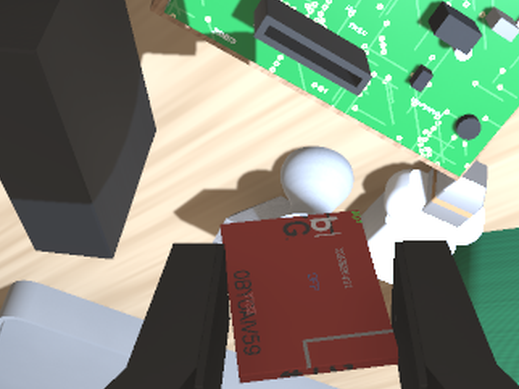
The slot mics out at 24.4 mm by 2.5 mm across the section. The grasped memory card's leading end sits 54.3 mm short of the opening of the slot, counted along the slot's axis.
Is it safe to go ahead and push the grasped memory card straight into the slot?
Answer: Not yet. Tilt the grasped memory card's tail end 5 degrees to the left and 10 degrees nearer to the camera, pivoting on its leading end. Roll it 33 degrees clockwise, as seen from its tail end. Shift the grasped memory card 8.1 mm to the right and 5.2 mm nearer to the camera. Then slide it straight in.
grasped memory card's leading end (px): [289, 220]
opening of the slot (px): [314, 57]
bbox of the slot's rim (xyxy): [263, 24, 362, 87]
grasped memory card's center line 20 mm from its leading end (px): [307, 308]
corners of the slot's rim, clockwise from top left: [269, 24], [362, 79], [356, 87], [263, 34]
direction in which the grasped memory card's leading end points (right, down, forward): [-0.14, -0.73, 0.67]
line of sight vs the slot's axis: 24 degrees
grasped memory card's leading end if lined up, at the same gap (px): [333, 189]
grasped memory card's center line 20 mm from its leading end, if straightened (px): [294, 293]
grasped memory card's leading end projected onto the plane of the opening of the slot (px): [280, 83]
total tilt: 11 degrees
